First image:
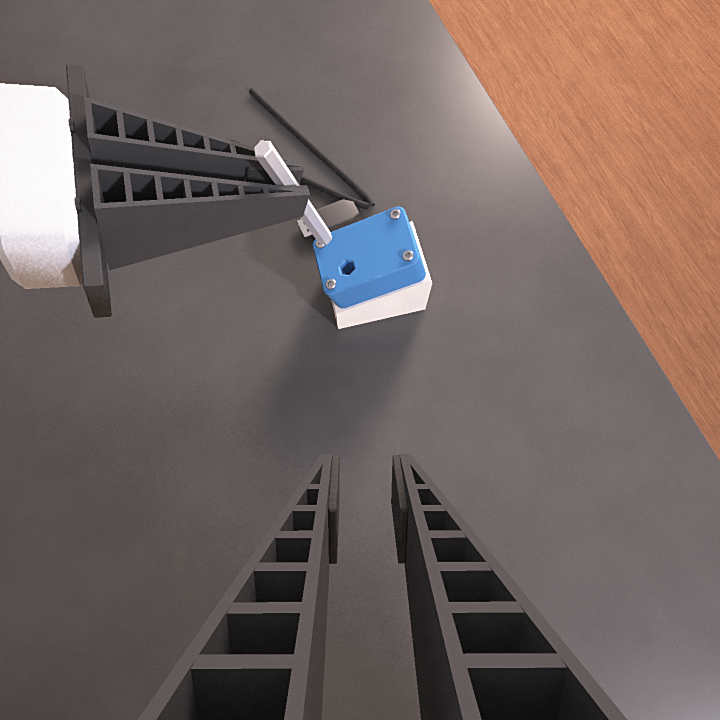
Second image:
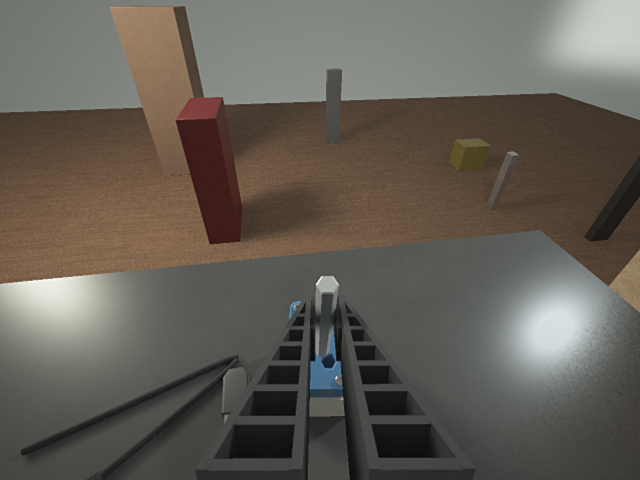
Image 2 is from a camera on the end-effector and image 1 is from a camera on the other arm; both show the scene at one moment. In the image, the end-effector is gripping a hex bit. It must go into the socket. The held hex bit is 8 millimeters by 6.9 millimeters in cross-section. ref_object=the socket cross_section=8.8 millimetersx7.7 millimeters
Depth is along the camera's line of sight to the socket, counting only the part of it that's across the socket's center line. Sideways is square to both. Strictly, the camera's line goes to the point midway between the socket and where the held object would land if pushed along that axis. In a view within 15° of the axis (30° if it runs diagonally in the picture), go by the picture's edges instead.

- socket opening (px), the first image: (346, 267)
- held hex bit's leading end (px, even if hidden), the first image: (325, 238)
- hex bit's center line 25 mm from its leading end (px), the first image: (307, 213)
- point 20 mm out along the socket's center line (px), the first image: (334, 251)
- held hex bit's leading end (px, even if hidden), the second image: (322, 350)
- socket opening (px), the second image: (328, 361)
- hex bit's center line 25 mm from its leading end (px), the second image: (323, 333)
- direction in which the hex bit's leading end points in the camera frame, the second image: [-0.02, 0.60, 0.80]
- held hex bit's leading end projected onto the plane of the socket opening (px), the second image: (321, 363)
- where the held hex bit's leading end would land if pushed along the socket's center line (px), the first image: (342, 261)

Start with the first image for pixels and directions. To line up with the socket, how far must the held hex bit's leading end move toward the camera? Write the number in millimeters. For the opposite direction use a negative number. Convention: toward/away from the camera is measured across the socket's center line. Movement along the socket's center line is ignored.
5

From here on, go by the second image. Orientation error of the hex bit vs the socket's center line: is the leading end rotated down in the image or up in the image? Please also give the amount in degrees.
1 degree down
